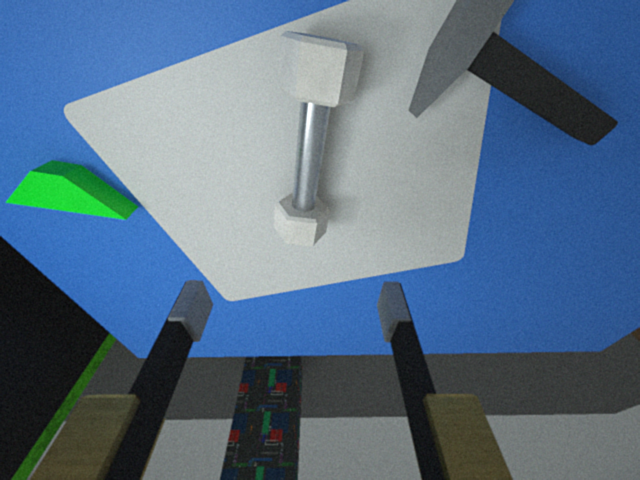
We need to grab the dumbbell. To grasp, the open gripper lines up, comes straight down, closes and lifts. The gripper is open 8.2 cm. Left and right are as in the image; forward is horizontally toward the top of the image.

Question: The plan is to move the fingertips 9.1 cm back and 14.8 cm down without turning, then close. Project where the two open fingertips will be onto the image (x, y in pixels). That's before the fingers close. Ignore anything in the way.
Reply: [273, 236] and [343, 237]

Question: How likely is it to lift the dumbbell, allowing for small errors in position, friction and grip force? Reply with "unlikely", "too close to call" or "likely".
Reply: unlikely

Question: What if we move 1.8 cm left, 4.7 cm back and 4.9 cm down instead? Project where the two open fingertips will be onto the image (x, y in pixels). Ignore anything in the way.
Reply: [224, 277] and [333, 278]

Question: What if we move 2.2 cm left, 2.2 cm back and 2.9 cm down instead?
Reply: [199, 277] and [331, 277]

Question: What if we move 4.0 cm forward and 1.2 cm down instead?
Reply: [190, 208] and [389, 211]

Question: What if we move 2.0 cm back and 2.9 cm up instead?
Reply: [201, 373] and [384, 373]

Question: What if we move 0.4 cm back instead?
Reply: [211, 297] and [378, 298]

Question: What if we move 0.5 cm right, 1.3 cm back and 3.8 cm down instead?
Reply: [243, 256] and [373, 257]

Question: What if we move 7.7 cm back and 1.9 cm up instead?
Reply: [235, 394] and [366, 393]

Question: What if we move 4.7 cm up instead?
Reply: [162, 408] and [405, 407]
